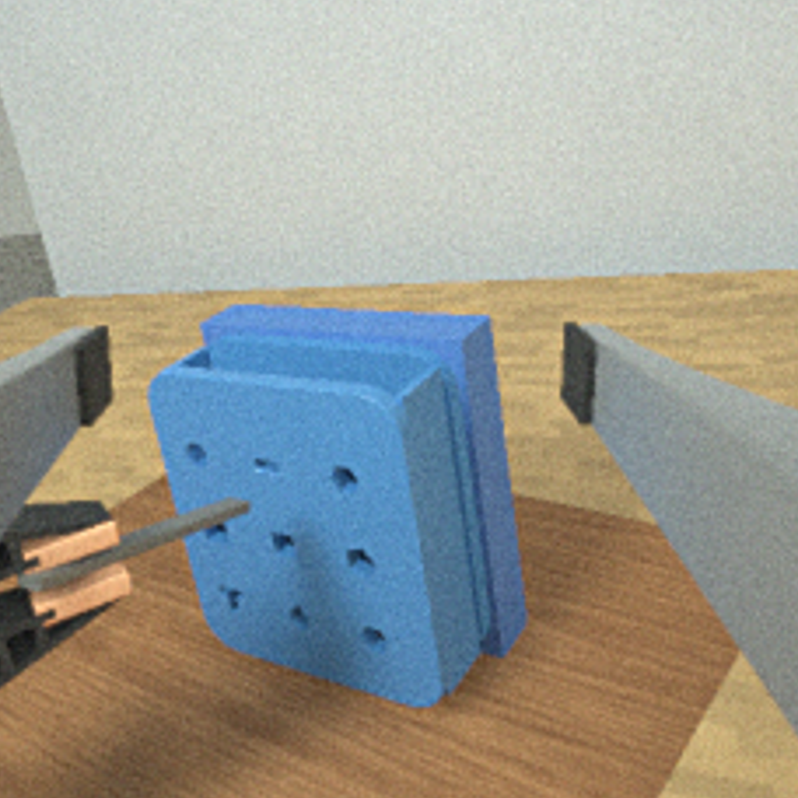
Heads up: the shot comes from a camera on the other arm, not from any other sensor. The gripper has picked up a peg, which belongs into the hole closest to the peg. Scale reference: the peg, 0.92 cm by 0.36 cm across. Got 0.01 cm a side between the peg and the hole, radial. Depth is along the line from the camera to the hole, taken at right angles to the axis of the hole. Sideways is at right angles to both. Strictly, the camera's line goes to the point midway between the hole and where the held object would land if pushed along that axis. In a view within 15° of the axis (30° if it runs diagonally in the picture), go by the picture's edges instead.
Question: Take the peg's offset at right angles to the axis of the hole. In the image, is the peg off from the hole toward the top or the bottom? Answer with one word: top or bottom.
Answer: bottom
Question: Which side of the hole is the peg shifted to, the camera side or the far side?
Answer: The camera side, 6 mm.
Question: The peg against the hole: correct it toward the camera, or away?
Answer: away
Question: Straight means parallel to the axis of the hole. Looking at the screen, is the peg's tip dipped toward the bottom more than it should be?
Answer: Yes
